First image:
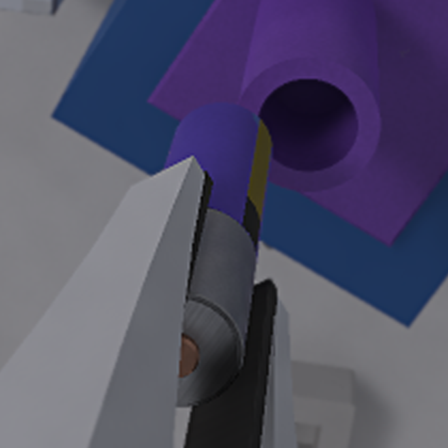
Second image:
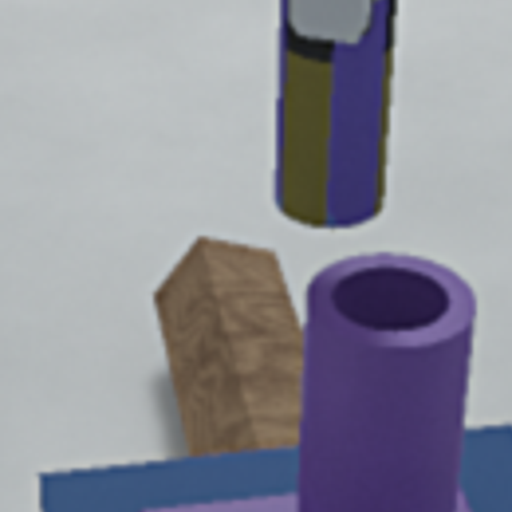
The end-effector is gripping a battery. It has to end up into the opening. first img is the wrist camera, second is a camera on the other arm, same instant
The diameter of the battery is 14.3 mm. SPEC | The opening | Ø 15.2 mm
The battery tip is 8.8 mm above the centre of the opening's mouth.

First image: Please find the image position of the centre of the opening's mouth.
(307,125)
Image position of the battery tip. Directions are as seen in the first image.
(222,147)
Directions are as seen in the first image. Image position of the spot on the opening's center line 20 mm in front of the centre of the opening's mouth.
(302,187)
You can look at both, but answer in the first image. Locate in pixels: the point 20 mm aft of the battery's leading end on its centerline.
(207,215)
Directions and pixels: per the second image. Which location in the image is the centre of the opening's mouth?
(390,298)
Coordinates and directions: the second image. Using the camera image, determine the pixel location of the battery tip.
(329,202)
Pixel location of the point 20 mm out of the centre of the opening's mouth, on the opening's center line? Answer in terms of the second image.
(400,161)
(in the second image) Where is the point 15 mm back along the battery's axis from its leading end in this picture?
(333,99)
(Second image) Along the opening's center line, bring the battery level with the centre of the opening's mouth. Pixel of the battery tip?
(326,260)
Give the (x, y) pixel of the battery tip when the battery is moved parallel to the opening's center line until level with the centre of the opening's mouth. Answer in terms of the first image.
(228,121)
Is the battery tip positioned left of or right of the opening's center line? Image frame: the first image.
Left
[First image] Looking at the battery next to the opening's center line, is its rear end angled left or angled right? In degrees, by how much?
0°
